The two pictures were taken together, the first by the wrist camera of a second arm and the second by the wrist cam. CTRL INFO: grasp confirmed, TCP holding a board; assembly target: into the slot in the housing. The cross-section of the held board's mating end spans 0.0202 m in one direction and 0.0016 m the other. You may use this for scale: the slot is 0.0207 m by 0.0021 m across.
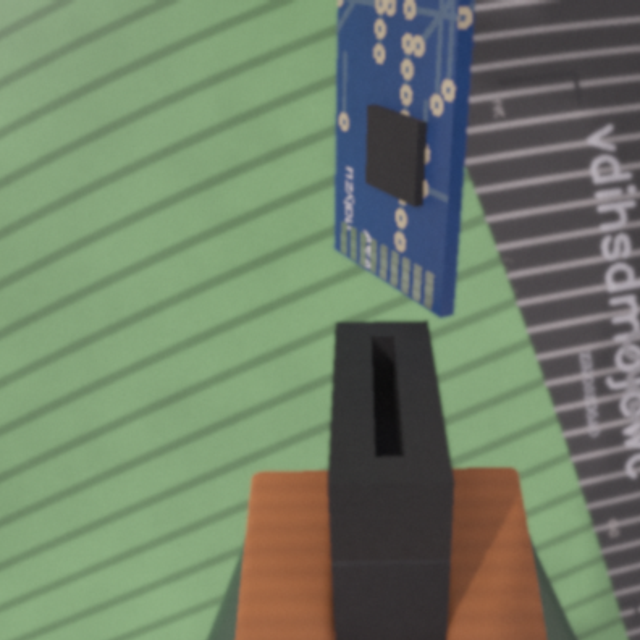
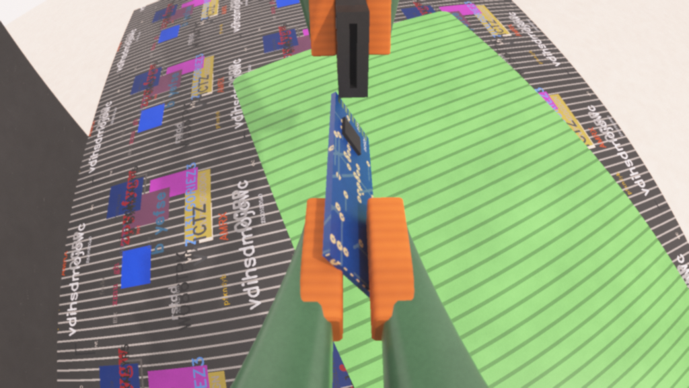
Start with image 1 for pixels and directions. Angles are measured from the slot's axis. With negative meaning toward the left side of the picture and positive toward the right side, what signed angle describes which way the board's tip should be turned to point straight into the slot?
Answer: +2.4°

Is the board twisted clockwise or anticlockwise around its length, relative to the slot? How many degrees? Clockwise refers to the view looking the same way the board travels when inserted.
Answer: 30.2° anticlockwise

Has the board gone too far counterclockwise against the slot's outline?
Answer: Yes

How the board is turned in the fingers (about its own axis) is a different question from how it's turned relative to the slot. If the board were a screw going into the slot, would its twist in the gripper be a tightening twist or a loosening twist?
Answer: It would be a loosening twist of 30.2 degrees.

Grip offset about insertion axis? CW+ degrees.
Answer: -30.2°

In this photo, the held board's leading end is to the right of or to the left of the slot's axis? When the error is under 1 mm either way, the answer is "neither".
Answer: neither

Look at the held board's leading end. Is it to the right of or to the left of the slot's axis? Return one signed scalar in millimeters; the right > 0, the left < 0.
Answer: 0.4

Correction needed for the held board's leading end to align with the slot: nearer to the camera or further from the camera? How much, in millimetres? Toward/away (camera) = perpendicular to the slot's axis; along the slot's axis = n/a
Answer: 19.5 mm nearer

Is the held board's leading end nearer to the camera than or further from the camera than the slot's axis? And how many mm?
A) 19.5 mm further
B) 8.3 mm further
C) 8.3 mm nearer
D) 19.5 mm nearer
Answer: A

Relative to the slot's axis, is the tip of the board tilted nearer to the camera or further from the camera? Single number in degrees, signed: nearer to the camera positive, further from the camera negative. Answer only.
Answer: -0.9

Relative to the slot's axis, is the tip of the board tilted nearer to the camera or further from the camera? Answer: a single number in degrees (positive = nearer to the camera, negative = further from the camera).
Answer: -0.9
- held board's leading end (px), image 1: (389, 280)
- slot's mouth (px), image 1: (385, 389)
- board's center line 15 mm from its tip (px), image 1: (394, 136)
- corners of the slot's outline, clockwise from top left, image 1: (371, 336), (394, 335), (404, 456), (374, 457)
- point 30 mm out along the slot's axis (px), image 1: (381, 18)
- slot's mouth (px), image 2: (353, 57)
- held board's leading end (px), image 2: (350, 116)
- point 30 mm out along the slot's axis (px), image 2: (361, 113)
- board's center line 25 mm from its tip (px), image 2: (351, 168)
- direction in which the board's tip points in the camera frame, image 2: [0.00, -0.70, 0.71]
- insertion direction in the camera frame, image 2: [-0.04, -0.71, 0.70]
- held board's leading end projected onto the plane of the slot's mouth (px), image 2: (350, 113)
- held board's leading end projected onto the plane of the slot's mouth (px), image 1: (389, 298)

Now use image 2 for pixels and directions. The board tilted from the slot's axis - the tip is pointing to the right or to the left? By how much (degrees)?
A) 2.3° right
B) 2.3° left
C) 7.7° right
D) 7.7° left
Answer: A
